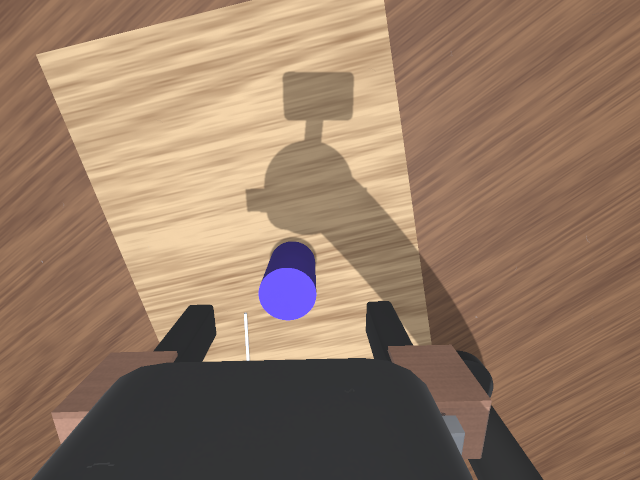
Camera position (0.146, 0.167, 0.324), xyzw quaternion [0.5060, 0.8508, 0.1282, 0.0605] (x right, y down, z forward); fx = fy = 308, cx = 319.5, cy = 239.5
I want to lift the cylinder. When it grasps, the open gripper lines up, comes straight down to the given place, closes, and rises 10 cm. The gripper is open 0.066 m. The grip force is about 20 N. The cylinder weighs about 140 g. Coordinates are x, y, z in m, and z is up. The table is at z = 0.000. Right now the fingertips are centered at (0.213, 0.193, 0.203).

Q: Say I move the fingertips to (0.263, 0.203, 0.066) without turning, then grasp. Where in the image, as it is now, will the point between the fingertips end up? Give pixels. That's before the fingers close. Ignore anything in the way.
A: (285, 288)

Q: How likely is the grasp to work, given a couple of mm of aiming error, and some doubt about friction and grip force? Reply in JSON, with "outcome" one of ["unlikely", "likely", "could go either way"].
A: {"outcome": "likely"}
